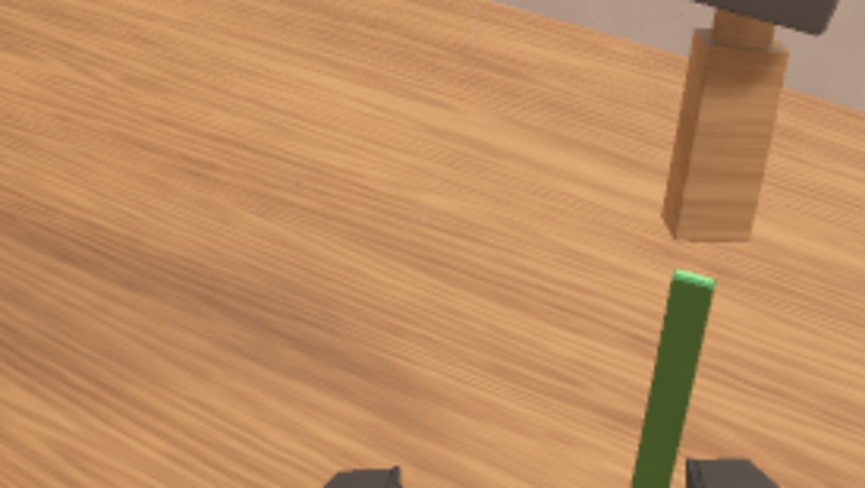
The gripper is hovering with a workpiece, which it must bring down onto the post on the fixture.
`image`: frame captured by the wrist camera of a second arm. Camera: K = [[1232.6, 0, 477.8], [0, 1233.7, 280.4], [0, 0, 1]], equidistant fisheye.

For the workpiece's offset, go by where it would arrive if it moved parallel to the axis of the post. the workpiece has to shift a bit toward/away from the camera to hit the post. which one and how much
toward, 2.0 mm

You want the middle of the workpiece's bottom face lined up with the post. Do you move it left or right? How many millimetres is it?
0.1 mm left

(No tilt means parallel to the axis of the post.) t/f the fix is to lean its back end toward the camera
true

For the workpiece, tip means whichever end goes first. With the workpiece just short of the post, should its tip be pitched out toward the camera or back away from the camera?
Back away from the camera

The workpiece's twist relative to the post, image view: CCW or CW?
CCW

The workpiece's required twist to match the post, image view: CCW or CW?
CW
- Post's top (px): (694, 276)
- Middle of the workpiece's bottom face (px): (704, 230)
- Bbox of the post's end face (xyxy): [676, 269, 713, 282]
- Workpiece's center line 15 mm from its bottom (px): (727, 115)
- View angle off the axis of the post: 56 deg
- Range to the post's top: 14.9 cm
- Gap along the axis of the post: 5.3 mm
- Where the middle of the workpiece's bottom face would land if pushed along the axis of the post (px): (697, 267)
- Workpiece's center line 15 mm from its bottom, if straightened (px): (725, 119)
